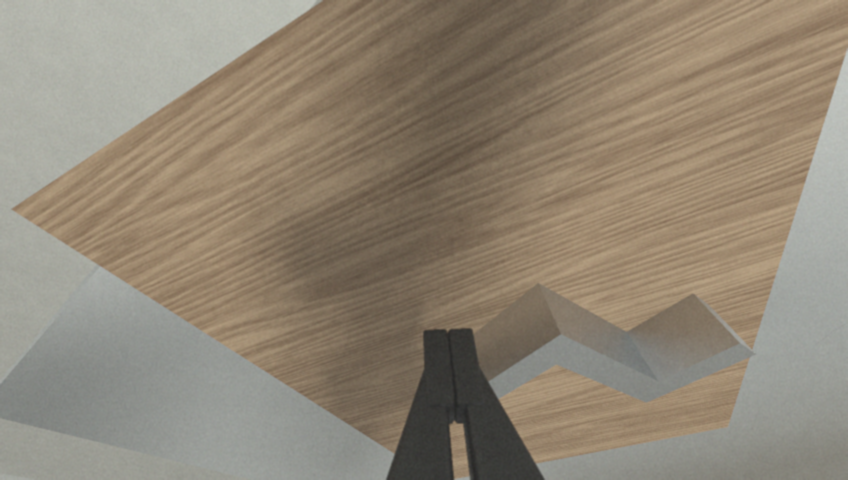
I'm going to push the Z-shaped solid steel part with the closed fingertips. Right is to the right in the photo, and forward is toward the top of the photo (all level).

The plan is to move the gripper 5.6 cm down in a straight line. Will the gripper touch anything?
Yes.
